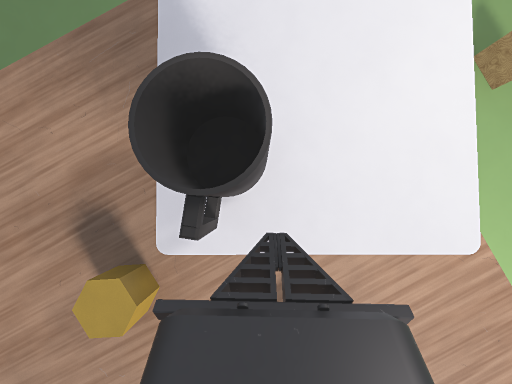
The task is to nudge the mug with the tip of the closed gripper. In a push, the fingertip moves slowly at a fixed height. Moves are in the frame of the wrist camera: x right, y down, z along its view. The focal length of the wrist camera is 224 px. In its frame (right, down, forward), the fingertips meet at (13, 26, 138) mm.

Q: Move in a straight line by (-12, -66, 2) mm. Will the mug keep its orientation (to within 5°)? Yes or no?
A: No

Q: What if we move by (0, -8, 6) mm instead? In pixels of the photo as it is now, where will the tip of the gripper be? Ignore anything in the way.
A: (275, 220)

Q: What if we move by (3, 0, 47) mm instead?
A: (274, 224)

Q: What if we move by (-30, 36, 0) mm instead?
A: (228, 292)

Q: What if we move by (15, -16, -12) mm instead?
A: (304, 210)

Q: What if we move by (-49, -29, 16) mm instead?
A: (203, 188)

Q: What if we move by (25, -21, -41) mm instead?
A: (342, 204)

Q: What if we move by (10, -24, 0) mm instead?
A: (293, 195)

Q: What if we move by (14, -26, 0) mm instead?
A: (299, 193)
